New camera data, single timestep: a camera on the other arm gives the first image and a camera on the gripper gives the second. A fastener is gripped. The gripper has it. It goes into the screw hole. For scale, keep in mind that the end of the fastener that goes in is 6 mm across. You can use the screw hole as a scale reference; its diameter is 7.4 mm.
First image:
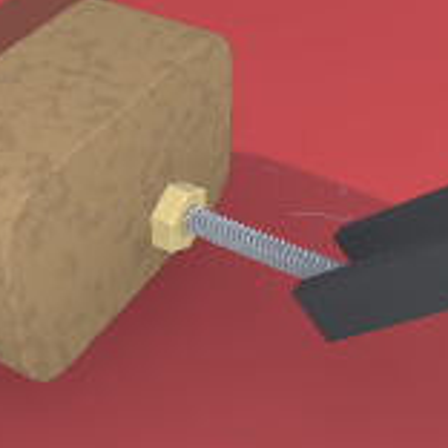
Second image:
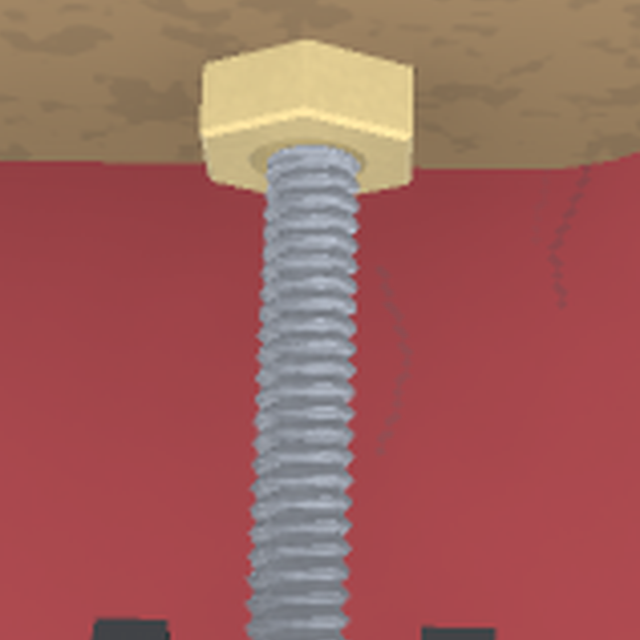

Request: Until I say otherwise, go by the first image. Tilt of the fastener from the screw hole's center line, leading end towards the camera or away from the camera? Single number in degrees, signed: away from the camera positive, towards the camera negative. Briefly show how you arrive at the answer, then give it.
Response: If it were straight, the fastener would be seen about 66° from end-on
It's seen about 66° from end-on
Its back end leans 66 - 66 = 0°
Final answer: 0
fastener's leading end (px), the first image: (190, 218)
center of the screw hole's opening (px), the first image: (189, 221)
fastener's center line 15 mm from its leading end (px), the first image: (254, 244)
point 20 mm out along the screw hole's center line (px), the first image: (275, 255)
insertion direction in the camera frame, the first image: [-0.87, -0.31, 0.39]
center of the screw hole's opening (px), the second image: (307, 161)
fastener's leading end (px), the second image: (313, 161)
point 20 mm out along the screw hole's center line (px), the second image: (296, 478)
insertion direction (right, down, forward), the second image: [0.03, -0.88, 0.47]
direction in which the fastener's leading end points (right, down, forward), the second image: [0.03, -0.88, 0.47]
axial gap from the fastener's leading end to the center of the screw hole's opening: 0.2 mm
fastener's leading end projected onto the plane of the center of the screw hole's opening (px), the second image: (313, 159)
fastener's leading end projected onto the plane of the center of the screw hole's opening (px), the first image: (190, 218)
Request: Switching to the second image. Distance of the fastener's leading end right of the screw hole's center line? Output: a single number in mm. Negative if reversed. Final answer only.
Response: 0.3
